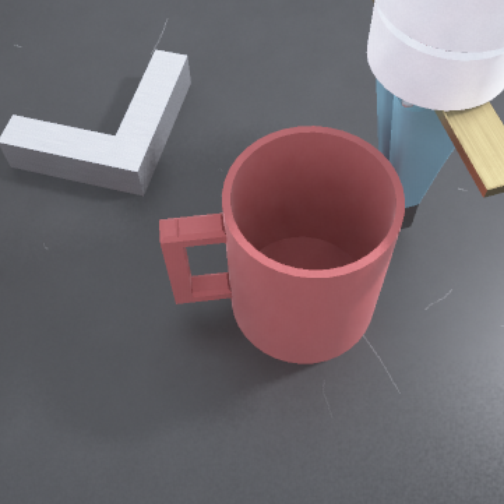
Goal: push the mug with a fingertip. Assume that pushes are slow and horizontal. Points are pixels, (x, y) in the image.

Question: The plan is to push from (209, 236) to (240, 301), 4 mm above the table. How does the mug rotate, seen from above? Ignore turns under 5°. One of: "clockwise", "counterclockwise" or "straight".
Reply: counterclockwise

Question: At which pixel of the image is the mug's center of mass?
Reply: (293, 260)

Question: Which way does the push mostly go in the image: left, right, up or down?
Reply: down
